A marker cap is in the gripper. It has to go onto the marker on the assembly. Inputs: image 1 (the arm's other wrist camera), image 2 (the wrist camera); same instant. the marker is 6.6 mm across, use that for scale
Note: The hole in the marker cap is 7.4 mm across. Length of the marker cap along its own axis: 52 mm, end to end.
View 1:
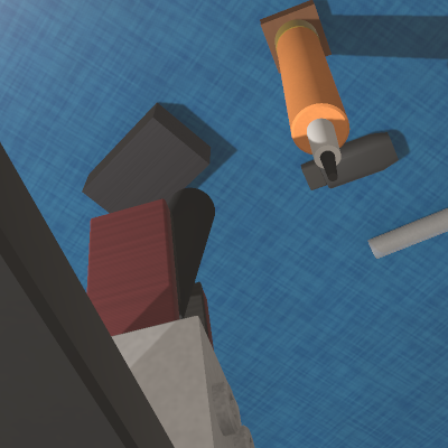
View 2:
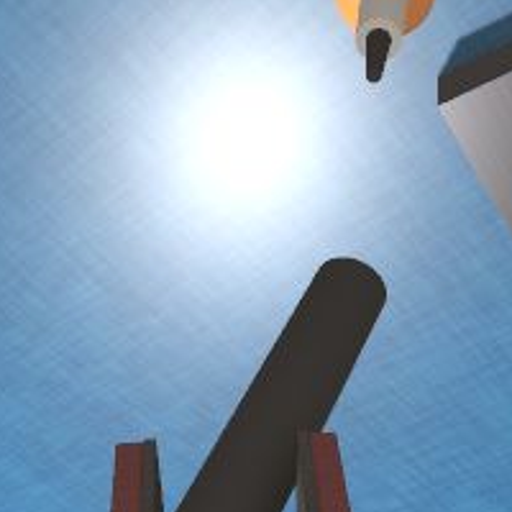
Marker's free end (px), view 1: (332, 177)
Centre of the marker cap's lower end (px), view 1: (191, 210)
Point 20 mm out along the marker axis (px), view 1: (346, 227)
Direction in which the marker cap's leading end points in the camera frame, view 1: [0.19, -0.21, 0.96]
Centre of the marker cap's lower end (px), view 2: (351, 286)
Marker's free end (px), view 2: (373, 75)
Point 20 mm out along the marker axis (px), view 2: (362, 164)
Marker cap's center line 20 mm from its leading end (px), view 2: (300, 380)
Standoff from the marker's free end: 3 mm
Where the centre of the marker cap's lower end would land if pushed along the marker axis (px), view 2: (353, 272)
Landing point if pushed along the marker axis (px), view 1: (192, 203)
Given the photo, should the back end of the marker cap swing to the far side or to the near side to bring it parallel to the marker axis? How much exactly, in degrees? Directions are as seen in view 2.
Near side, 1°
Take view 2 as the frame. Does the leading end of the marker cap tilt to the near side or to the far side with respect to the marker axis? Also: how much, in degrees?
Near side, 1°
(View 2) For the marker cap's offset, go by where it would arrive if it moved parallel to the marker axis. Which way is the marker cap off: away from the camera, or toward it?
away
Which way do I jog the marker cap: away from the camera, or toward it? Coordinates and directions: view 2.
toward
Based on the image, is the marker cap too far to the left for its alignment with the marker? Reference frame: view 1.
Yes
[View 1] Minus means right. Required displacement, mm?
-30 mm
